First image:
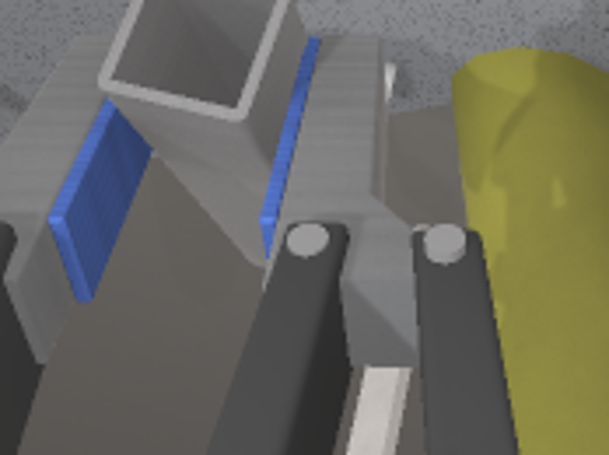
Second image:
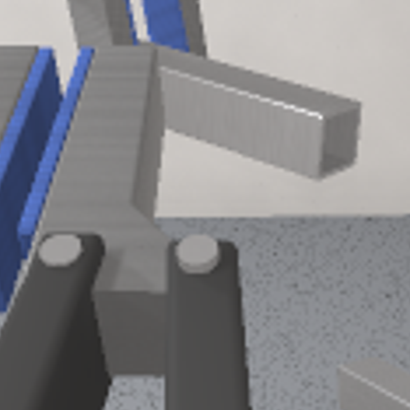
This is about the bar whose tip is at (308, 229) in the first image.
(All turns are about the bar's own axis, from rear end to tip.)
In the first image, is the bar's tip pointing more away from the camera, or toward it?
Away
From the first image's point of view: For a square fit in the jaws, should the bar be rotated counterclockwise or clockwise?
Counterclockwise
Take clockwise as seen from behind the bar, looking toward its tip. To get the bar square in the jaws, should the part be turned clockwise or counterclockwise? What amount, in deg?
Counterclockwise, 14 deg
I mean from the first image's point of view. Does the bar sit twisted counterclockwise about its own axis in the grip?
No
